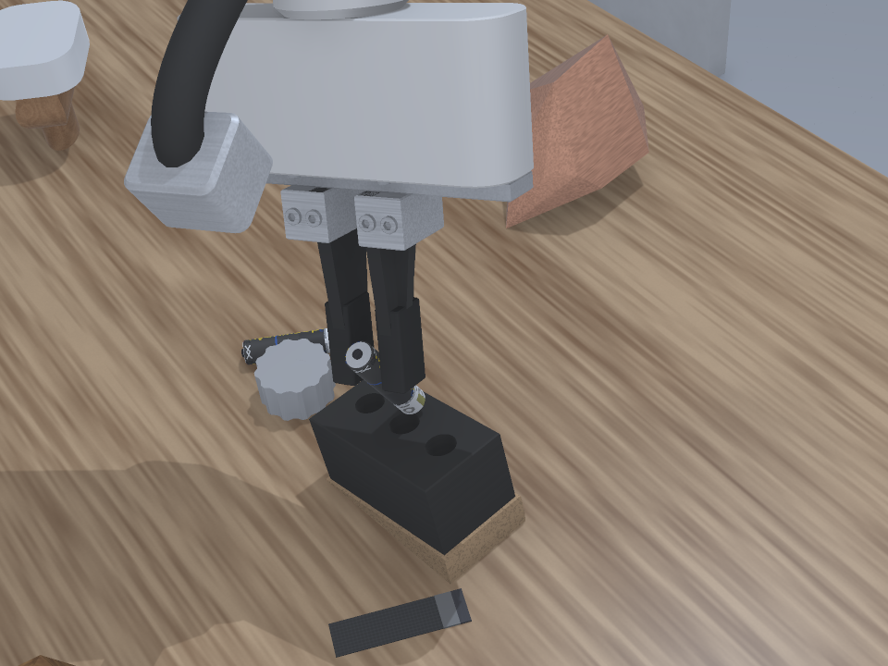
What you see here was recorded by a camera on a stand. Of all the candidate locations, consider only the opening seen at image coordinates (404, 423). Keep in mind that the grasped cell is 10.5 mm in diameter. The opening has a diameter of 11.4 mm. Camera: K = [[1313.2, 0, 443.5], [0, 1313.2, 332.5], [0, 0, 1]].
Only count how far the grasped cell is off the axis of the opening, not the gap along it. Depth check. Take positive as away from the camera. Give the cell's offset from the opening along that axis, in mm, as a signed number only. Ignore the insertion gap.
+6
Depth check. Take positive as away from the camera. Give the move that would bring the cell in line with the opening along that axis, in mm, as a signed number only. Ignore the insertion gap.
-6
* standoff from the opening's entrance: 4 mm
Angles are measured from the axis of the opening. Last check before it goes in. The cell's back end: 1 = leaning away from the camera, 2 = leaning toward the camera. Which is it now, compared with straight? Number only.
2
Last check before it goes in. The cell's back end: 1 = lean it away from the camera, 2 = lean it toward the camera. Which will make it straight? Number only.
1
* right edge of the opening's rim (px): [419, 418]
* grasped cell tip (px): [412, 401]
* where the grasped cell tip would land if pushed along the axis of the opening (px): [414, 409]
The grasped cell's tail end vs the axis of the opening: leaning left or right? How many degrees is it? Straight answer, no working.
17 degrees left
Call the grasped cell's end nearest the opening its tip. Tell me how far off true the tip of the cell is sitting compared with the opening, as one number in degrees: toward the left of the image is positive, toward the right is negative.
-17°
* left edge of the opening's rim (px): [389, 428]
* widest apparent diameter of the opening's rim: 31 px
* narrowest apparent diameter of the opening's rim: 20 px
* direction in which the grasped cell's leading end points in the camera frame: [0.39, 0.40, 0.83]
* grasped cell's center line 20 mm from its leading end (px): [388, 381]
